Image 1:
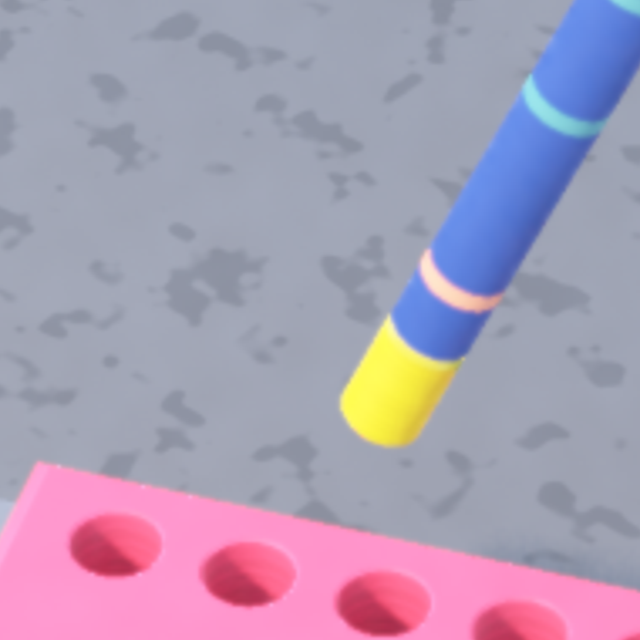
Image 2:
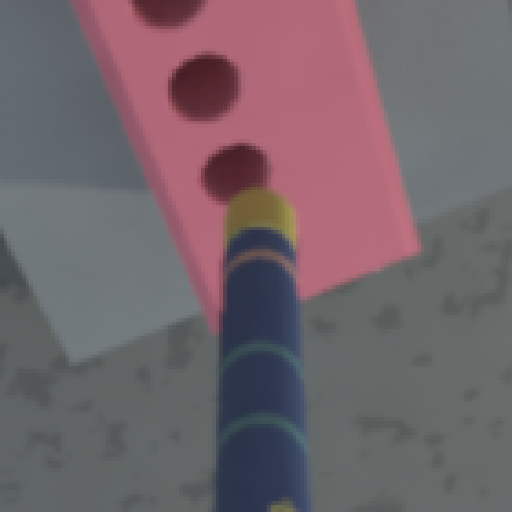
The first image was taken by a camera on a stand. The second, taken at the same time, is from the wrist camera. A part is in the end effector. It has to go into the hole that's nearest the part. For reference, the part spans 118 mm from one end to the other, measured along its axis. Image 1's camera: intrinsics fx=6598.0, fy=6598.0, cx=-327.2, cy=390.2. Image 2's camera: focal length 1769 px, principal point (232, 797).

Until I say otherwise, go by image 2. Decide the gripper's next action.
Tilt the part's rear end 7° right and 22° farther from the camera, pivoting on its leading end. Move the part 1 mm left and 1 mm closer to the camera. Then guide it straight in.
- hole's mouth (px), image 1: (383, 601)
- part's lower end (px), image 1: (376, 422)
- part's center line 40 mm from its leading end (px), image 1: (567, 100)
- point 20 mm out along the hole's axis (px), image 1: (384, 439)
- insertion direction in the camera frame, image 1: [0.07, 0.74, 0.67]
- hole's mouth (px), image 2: (203, 89)
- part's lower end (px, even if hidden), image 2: (259, 220)
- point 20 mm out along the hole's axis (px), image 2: (246, 203)
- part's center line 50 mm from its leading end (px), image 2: (261, 437)
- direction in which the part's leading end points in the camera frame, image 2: [0.01, -0.62, 0.79]
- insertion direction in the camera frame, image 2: [-0.23, -0.82, 0.53]
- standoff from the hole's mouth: 22 mm
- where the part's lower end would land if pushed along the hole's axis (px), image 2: (210, 91)
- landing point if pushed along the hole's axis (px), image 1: (375, 604)
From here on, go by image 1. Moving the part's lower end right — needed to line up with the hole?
yes
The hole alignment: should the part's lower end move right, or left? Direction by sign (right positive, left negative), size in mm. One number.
1
